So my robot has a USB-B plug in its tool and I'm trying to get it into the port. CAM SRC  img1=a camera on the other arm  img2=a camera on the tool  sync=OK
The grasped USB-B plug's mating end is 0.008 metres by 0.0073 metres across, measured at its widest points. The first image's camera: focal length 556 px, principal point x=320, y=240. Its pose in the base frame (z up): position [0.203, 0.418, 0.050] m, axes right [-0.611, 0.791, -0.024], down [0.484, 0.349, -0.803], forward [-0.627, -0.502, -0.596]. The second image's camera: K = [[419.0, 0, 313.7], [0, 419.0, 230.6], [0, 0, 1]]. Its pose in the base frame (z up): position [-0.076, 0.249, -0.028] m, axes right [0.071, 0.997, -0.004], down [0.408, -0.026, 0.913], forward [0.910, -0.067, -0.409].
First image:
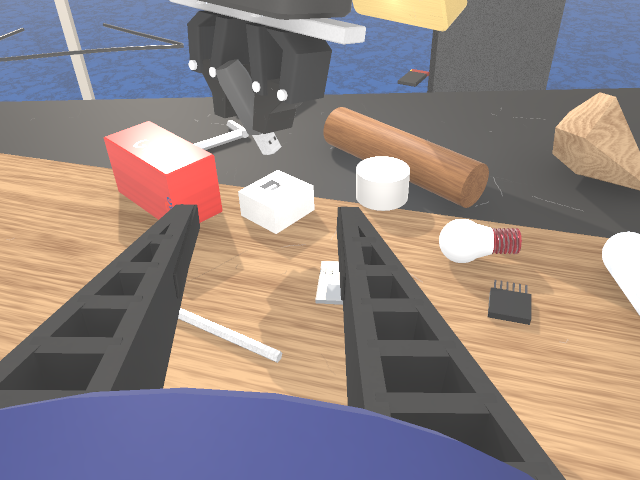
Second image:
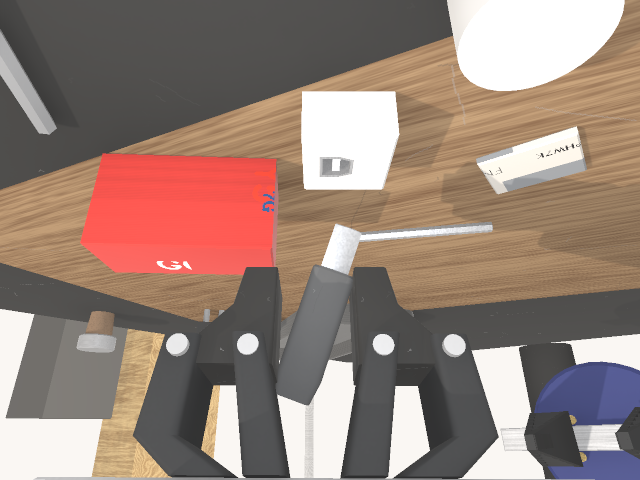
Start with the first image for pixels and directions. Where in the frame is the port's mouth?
x=271, y=185

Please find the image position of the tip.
x=273, y=150

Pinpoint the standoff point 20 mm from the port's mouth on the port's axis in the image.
x=267, y=150

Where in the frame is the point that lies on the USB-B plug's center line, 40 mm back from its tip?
x=232, y=75

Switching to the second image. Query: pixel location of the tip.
x=348, y=230

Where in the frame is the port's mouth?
x=336, y=167

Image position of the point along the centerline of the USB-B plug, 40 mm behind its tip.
x=299, y=376

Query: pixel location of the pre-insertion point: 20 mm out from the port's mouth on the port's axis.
x=337, y=229

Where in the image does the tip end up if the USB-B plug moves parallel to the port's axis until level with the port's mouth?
x=346, y=165

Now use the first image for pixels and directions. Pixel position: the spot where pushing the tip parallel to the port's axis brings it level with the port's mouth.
x=276, y=187

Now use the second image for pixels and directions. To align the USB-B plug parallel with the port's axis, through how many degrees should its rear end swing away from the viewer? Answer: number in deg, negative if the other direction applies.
-13

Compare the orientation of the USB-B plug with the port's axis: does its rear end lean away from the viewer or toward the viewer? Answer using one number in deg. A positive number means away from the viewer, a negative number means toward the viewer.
13

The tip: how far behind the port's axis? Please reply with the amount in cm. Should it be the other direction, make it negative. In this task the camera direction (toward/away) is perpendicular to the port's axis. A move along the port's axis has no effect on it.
-0.1

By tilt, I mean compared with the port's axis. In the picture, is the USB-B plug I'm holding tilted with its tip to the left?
No

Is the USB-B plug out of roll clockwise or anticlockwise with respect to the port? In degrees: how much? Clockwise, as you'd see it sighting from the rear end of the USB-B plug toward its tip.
0°
